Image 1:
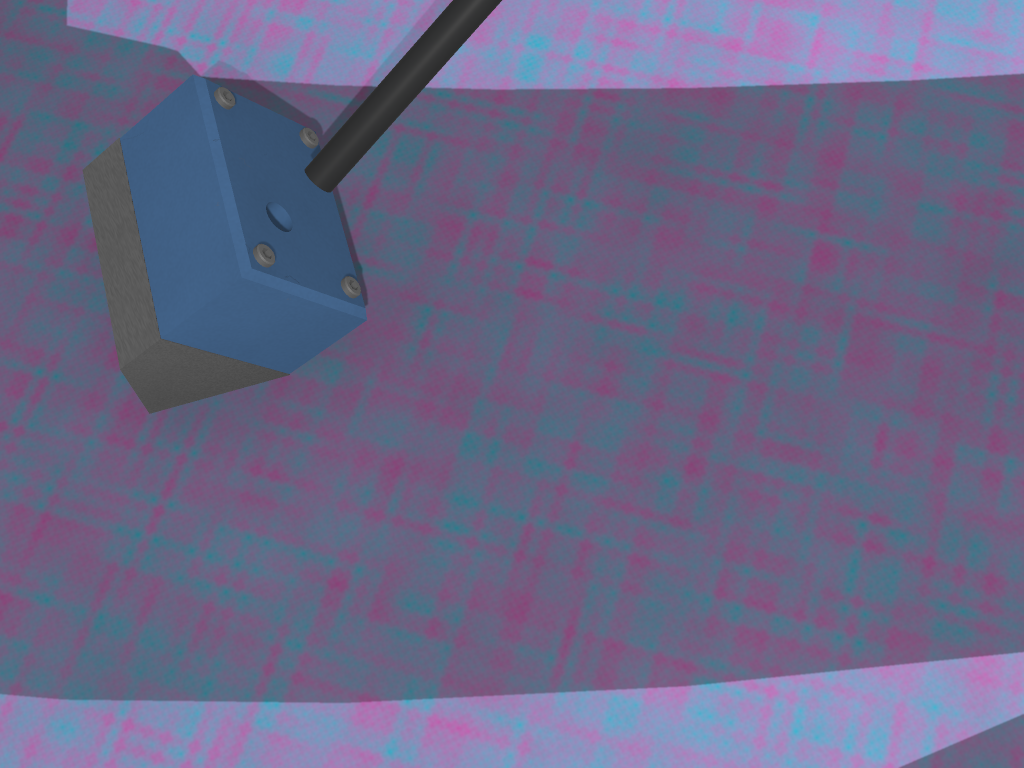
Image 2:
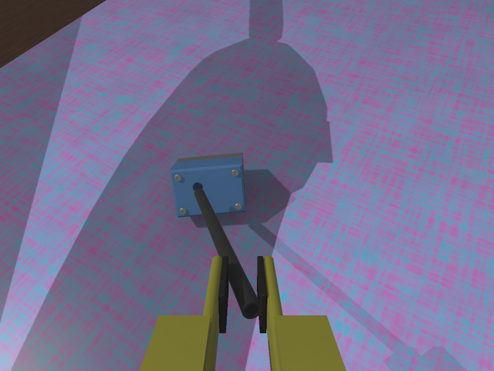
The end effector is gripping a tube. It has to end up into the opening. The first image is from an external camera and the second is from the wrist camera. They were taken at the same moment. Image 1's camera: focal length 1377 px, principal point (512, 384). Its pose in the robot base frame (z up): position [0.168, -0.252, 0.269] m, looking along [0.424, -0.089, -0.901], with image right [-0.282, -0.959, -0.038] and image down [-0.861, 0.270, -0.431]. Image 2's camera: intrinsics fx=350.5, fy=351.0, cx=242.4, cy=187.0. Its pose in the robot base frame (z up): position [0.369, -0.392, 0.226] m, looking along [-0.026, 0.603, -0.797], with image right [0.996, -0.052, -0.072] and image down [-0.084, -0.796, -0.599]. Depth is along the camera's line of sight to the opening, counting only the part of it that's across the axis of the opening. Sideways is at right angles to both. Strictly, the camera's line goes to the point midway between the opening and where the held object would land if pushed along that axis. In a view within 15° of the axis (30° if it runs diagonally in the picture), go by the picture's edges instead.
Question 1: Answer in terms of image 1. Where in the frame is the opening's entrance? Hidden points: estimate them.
(279, 217)
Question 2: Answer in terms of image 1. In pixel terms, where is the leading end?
(318, 180)
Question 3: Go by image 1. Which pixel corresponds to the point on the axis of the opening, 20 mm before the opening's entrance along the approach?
(347, 164)
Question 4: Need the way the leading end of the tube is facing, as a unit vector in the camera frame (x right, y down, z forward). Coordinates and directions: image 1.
[-0.68, 0.67, 0.31]
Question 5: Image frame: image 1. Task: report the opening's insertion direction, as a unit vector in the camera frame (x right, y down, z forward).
[-0.76, 0.47, 0.45]
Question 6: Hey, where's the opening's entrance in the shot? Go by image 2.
(197, 187)
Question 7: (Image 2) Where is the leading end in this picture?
(199, 193)
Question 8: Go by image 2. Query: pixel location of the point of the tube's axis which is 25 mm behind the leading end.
(204, 205)
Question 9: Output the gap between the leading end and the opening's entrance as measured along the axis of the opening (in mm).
11 mm
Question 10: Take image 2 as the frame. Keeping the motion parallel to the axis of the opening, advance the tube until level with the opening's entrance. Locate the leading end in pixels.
(201, 188)
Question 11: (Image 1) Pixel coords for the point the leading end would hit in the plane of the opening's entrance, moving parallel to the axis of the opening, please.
(280, 209)
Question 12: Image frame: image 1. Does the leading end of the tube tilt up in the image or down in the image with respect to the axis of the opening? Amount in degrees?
down, 10°
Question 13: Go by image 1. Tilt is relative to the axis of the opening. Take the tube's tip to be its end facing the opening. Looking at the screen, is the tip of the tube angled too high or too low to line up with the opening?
Too low
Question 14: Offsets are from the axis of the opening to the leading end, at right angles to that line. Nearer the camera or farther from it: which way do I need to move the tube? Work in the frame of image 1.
Nearer the camera.
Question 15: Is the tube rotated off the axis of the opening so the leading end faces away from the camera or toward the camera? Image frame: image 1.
toward
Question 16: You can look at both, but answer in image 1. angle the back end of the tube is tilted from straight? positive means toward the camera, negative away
-11°
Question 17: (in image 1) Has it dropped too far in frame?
No
